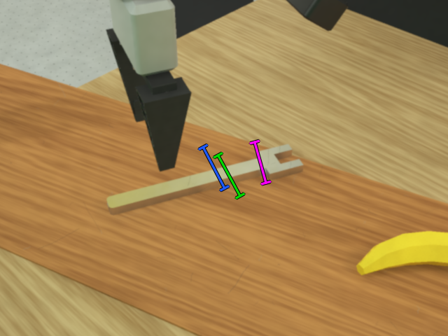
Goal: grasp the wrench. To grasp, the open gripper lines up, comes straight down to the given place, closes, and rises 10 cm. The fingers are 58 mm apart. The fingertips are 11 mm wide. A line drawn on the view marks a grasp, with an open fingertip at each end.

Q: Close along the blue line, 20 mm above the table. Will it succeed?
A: No.
